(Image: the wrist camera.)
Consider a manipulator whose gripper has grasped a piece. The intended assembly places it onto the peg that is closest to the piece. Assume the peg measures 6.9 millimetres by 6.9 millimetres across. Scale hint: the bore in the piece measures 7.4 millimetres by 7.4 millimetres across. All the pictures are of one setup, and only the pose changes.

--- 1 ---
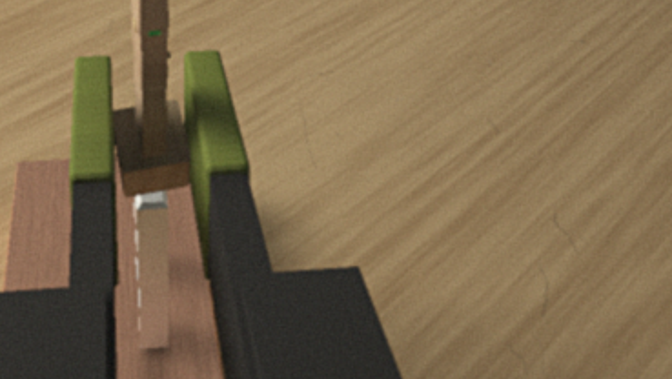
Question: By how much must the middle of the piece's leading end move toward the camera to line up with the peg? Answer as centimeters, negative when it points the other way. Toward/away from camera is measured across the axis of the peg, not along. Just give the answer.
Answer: -0.36

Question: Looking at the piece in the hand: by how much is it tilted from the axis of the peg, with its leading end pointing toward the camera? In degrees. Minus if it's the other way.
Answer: -19

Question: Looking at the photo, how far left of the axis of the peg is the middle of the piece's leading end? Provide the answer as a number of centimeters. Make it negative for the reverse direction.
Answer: -0.01

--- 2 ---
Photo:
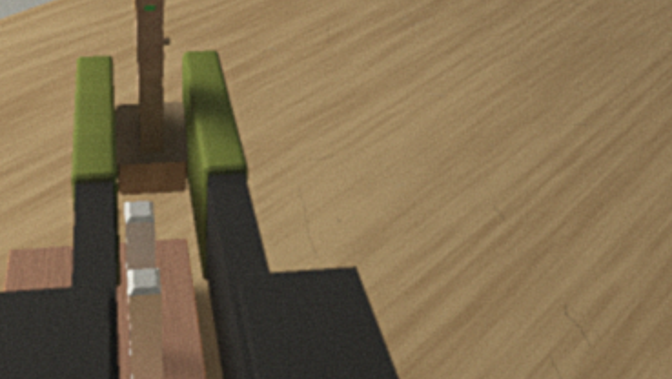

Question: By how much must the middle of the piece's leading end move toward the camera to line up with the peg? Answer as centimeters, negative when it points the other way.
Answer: 0.44

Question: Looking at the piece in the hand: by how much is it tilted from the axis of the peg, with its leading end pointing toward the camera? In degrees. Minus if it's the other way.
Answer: -20

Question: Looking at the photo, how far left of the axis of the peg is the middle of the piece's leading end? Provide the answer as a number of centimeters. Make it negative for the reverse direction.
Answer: -0.20

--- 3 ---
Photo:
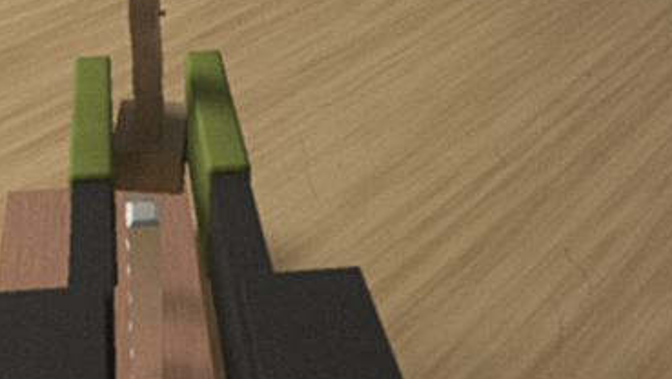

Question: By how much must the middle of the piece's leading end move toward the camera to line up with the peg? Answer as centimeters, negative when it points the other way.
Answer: -0.01

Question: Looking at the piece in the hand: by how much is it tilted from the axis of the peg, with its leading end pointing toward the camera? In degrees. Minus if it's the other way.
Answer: -7

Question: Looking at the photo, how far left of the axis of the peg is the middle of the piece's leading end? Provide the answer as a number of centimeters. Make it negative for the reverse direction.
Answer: -0.20

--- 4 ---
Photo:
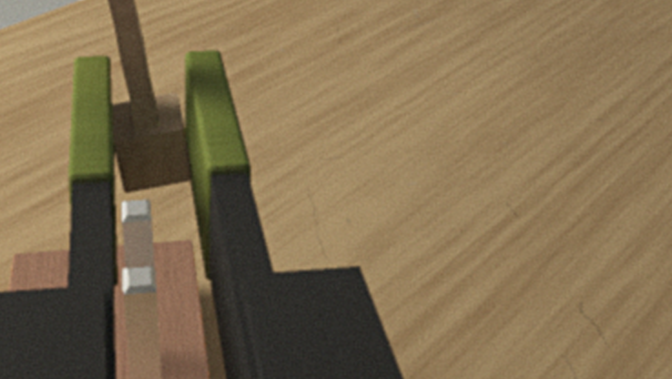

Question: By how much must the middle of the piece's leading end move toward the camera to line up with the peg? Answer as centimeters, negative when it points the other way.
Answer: 0.04

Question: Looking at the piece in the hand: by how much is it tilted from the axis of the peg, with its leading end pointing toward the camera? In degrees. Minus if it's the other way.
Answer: 3

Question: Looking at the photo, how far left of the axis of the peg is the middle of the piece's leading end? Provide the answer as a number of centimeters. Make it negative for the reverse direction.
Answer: -0.49

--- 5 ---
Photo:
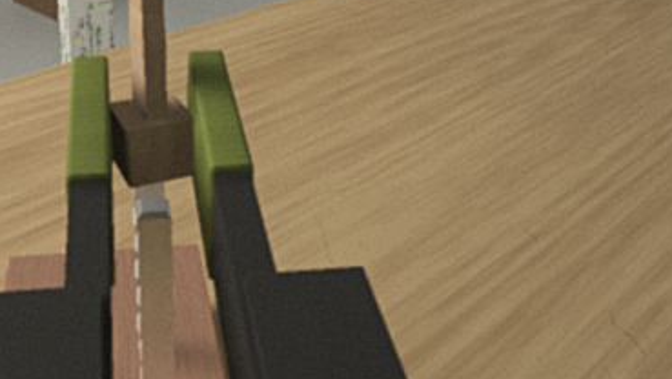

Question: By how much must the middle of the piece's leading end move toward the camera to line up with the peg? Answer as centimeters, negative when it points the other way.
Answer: -0.18

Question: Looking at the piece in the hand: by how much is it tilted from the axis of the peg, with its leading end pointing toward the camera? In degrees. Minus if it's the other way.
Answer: 0

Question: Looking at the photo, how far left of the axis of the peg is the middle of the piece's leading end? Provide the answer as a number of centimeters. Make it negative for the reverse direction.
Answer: -0.02
